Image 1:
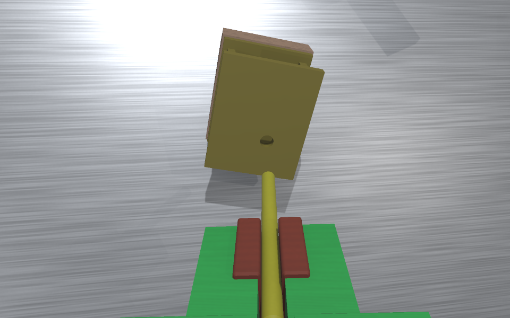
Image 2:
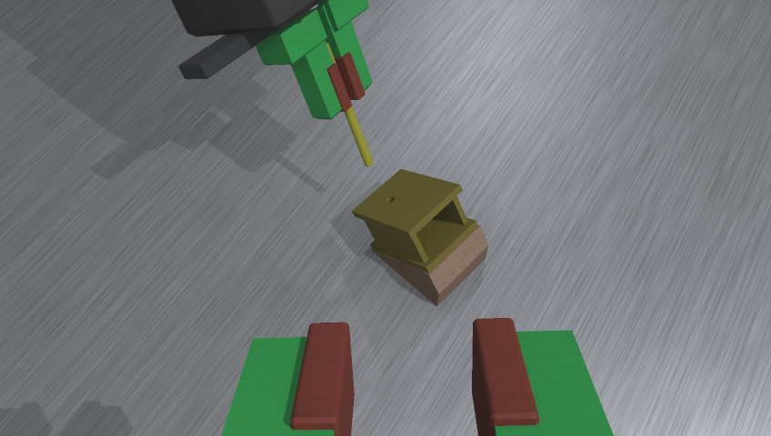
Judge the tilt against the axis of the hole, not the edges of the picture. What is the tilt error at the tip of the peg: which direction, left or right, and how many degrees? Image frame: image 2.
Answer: Left, 5°

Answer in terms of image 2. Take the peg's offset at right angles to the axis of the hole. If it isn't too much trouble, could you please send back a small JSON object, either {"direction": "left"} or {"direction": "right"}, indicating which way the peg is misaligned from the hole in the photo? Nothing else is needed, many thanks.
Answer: {"direction": "left"}

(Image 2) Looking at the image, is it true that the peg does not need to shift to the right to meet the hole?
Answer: No

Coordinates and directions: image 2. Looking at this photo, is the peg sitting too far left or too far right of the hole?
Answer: It's sitting too far left.

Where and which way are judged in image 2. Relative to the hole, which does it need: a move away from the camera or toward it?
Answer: toward

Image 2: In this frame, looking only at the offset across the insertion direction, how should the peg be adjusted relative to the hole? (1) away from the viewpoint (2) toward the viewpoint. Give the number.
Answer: 2
